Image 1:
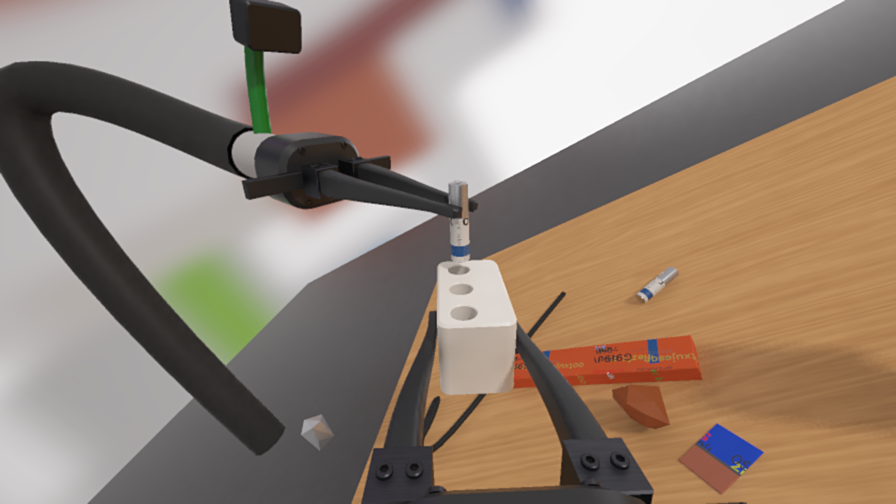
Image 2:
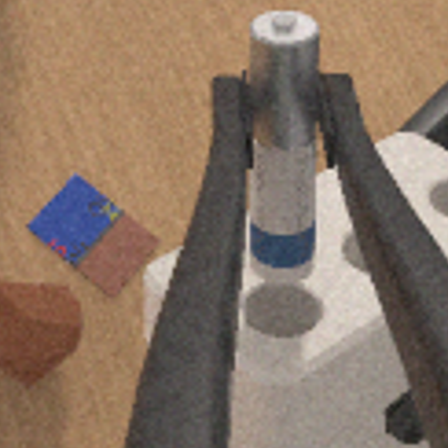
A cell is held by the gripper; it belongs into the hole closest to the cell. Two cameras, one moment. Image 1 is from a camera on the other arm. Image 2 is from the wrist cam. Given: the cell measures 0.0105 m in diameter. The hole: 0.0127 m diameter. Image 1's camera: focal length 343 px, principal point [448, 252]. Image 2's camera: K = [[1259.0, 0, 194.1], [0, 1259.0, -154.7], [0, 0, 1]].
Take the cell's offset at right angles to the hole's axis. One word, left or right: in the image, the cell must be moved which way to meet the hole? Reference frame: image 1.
left
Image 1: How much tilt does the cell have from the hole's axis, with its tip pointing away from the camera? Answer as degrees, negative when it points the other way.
-1
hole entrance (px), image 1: [458, 269]
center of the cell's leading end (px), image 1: [460, 259]
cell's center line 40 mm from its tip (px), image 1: [458, 190]
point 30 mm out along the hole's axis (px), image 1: [457, 220]
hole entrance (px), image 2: [282, 307]
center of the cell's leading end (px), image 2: [282, 264]
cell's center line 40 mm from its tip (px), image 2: [283, 49]
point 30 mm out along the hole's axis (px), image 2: [283, 150]
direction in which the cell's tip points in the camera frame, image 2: [0.02, 0.93, 0.37]
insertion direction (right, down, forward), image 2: [0.02, 0.94, 0.35]
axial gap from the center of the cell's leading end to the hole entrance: 7.3 mm
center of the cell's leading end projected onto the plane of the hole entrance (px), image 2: [281, 300]
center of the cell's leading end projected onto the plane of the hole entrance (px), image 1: [460, 270]
